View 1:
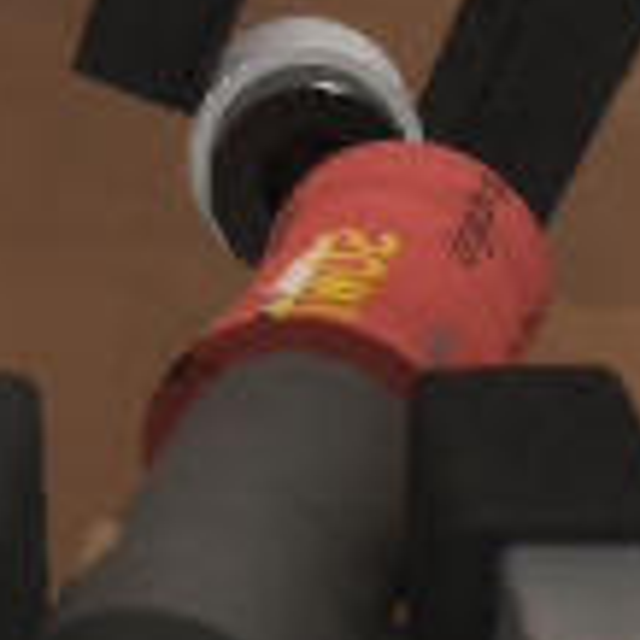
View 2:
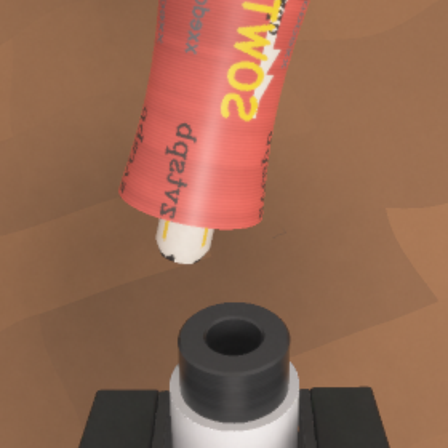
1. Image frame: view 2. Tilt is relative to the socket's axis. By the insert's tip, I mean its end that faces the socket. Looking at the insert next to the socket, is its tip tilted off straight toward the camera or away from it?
Its tip is tilted off toward the camera.

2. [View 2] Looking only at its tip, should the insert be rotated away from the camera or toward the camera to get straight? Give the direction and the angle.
Away from the camera, 12.4°

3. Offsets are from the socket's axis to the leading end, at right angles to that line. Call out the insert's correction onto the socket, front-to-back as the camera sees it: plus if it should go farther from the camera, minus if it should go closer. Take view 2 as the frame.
+2.5 mm

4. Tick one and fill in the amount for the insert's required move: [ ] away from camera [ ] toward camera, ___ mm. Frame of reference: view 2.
Away from camera, 2.5 mm

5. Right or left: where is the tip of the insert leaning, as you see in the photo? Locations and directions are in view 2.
left

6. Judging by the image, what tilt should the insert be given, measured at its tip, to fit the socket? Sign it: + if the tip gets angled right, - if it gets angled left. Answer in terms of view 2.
12.6°

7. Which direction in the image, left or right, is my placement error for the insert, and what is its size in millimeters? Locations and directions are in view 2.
Left, 7.3 mm

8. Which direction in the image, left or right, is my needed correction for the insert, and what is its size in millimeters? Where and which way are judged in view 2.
Right, 7.3 mm

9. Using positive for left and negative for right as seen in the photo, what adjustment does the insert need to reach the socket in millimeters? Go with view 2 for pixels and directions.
-7.3 mm
